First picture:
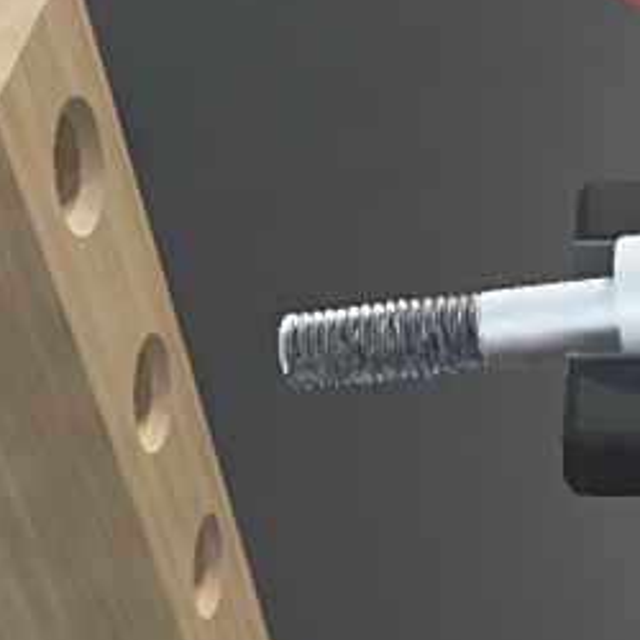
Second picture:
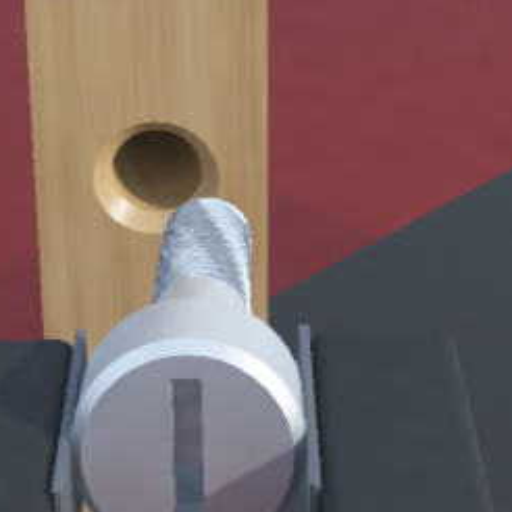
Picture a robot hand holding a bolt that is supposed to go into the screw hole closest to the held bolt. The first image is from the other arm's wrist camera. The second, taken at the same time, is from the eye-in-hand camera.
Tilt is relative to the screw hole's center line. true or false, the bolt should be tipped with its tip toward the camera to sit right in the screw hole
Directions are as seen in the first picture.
true
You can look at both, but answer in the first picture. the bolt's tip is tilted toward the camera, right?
no
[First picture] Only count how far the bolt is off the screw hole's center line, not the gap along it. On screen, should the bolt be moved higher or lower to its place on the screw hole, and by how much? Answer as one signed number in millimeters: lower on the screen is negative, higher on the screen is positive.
-5.4 mm
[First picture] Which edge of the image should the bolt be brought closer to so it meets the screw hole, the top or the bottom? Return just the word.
bottom
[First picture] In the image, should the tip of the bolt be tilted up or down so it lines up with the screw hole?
up
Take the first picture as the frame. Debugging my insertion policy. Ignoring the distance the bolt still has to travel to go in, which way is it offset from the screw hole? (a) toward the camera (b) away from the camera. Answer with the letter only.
b
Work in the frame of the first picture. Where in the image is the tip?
(293, 352)
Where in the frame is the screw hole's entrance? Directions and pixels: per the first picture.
(153, 393)
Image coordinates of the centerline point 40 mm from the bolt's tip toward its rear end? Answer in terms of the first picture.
(599, 318)
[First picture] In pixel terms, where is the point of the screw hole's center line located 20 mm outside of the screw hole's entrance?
(311, 395)
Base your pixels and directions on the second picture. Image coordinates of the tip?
(207, 238)
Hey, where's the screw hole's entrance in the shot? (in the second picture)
(156, 178)
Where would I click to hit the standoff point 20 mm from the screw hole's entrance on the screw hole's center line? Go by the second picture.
(148, 262)
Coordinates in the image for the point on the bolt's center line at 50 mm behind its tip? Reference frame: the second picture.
(189, 434)
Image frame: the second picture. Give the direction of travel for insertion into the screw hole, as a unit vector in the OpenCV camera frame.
[-0.03, -0.37, 0.93]
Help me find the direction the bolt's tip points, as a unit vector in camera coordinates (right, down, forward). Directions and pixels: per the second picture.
[-0.01, -0.19, 0.98]
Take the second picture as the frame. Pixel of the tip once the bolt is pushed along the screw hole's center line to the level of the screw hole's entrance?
(209, 169)
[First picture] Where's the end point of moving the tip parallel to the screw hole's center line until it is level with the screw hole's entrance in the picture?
(162, 350)
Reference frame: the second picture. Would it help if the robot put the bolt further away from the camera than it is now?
Yes
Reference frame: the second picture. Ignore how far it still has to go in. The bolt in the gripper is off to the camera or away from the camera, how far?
To the camera, 1.6 mm.
